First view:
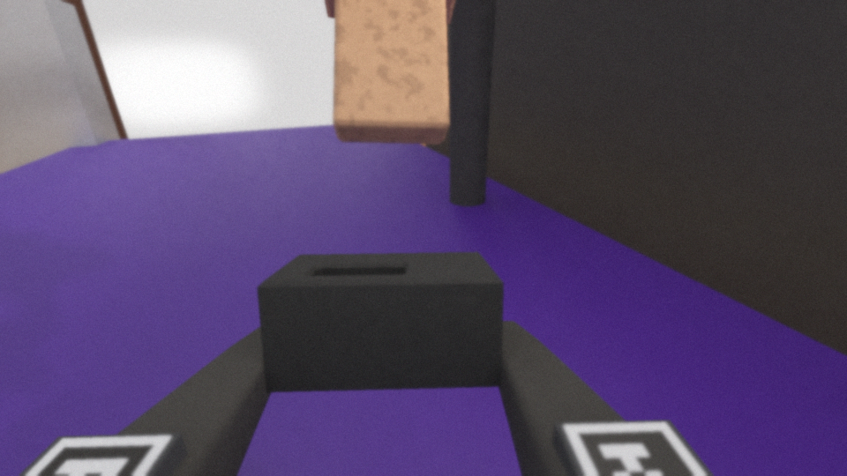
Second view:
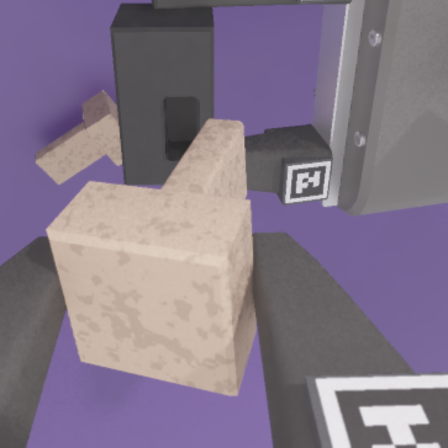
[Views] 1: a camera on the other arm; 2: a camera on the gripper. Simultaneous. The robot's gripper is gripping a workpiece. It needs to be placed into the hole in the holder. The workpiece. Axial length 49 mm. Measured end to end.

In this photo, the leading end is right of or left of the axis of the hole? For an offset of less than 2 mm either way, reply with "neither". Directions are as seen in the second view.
Right

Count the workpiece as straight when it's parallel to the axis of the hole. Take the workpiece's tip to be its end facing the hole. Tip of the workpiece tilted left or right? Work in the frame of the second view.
Right

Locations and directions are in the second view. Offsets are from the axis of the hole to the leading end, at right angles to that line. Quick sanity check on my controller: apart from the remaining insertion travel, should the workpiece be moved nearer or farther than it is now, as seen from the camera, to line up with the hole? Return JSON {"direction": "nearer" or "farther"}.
{"direction": "farther"}

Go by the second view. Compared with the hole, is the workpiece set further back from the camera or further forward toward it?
Further forward

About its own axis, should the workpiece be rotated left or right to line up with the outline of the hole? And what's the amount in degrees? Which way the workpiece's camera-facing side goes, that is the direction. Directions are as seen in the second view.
4° right

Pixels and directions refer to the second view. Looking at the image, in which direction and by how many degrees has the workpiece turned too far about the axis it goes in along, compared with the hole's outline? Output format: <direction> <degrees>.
counterclockwise 4

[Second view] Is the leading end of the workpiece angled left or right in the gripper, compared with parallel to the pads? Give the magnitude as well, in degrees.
19° right

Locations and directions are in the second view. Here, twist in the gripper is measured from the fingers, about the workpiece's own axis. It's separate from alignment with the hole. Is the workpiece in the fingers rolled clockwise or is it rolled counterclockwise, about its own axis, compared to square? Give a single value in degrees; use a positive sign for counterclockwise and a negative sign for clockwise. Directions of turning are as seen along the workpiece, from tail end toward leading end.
4

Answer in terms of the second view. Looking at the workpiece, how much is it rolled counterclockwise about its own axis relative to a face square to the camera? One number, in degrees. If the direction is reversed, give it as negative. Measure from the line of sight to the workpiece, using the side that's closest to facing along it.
27
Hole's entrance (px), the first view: x=359, y=268
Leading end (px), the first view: x=391, y=135
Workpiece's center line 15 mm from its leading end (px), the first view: x=391, y=59
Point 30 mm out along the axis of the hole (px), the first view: x=353, y=130
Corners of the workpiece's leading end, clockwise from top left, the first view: x=336, y=124, x=446, y=127, x=440, y=144, x=341, y=142
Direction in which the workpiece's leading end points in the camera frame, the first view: [0.02, 0.99, -0.15]
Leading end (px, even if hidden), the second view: x=227, y=157
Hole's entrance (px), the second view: x=180, y=131
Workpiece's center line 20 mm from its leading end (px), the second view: x=200, y=208
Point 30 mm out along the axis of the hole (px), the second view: x=177, y=194
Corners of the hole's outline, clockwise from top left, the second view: x=162, y=98, x=196, y=98, x=197, y=162, x=165, y=162
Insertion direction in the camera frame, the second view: [-0.03, -0.46, 0.89]
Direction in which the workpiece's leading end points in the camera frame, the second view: [0.29, -0.44, 0.85]
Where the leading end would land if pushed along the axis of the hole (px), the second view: x=222, y=103
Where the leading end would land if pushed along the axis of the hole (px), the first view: x=395, y=283

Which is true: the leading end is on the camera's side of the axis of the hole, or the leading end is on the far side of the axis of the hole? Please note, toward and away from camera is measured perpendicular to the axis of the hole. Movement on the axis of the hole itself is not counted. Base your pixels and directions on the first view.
Camera's side

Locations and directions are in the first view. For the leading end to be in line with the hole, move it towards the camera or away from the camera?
Away
